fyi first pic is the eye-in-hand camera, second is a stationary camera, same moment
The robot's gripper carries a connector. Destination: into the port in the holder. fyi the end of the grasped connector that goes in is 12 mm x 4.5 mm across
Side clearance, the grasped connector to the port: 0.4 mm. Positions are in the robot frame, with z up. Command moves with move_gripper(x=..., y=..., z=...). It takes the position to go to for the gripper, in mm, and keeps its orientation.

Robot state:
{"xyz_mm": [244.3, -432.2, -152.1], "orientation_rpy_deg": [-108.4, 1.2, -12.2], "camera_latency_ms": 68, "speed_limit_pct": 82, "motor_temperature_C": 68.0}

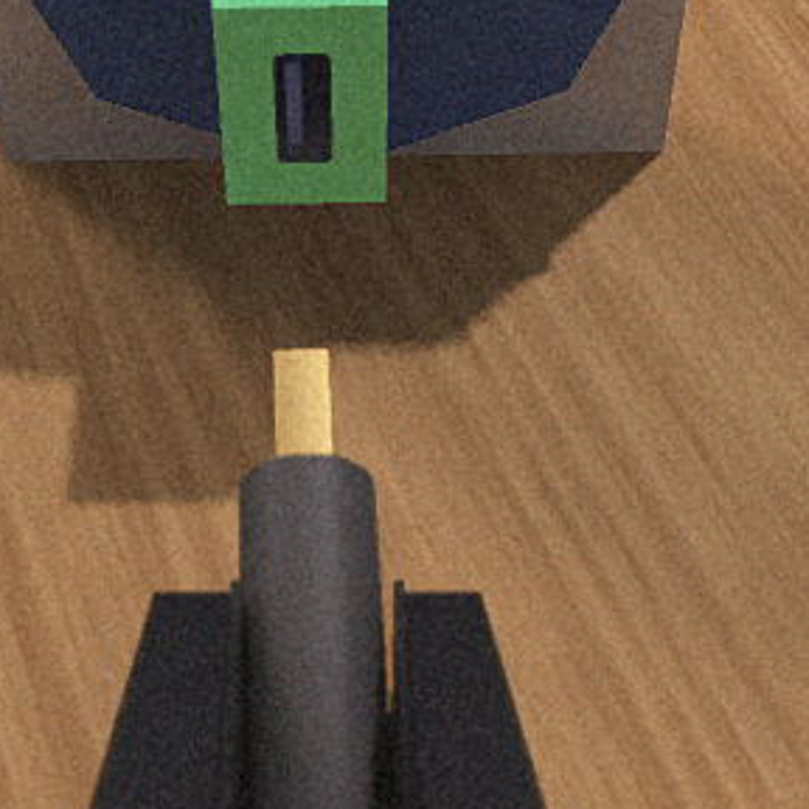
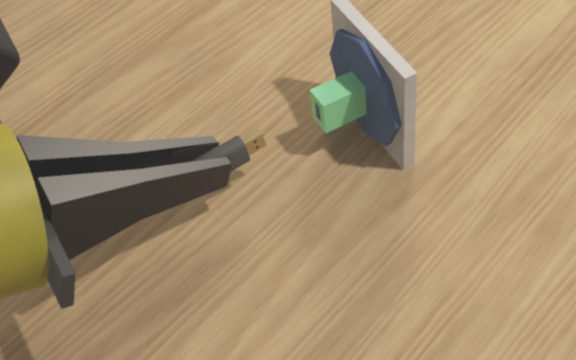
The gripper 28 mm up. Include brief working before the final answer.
Now at [244.3, -432.2, -152.1]
Move by [0.0, 0.0, 28.0]
x: 244.3 + 0.0 = 244.3
y: -432.2 + 0.0 = -432.2
z: -152.1 + 28.0 = -124.1
Final answer: move_gripper(x=244.3, y=-432.2, z=-124.1)
